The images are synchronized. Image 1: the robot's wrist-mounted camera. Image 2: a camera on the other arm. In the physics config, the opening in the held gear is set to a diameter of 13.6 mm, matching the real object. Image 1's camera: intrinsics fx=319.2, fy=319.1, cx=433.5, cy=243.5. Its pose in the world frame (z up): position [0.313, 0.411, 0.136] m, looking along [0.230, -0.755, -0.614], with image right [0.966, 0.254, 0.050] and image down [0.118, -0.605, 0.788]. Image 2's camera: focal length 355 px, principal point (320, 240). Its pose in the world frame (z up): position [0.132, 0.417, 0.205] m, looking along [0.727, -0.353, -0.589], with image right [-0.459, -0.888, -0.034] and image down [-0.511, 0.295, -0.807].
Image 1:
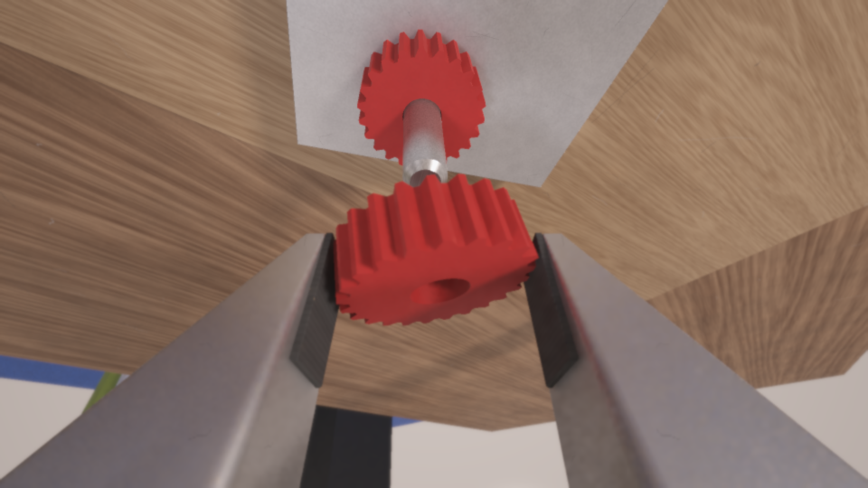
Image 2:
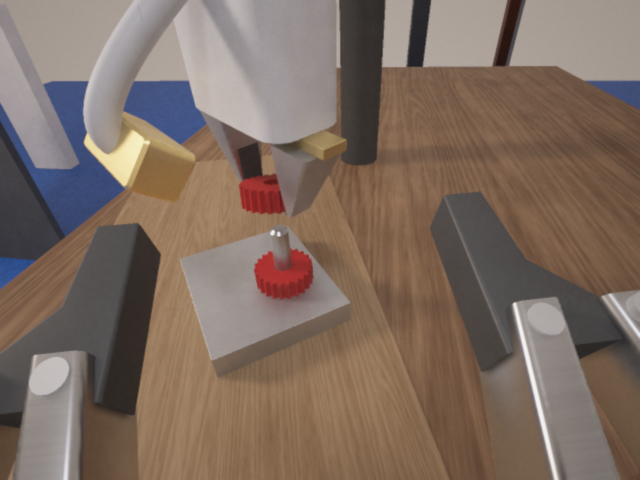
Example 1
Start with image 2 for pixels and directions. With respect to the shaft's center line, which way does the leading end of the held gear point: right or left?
left
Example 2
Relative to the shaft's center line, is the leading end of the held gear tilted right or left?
left
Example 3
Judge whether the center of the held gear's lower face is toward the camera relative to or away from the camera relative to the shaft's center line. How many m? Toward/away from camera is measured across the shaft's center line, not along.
0.000 m
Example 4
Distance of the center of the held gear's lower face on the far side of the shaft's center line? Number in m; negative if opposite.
0.000
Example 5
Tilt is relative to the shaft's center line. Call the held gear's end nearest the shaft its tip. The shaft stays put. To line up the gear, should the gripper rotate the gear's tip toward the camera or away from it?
Rotate the tip 11.5° away from the camera.
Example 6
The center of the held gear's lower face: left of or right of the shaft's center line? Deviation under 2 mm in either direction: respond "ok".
ok
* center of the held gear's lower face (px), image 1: (428, 237)
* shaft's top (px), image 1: (425, 182)
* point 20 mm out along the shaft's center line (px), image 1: (428, 236)
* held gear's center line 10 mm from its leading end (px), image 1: (436, 274)
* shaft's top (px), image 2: (278, 228)
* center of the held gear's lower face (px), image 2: (275, 202)
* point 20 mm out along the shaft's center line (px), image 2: (275, 203)
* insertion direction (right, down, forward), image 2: [0.03, 0.81, 0.59]
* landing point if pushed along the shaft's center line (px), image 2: (278, 228)
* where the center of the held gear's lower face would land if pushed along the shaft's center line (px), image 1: (425, 181)
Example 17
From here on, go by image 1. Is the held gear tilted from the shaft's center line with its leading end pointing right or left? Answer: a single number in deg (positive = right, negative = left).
-8.5
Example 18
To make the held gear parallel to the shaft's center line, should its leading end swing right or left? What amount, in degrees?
right, 8.5 degrees
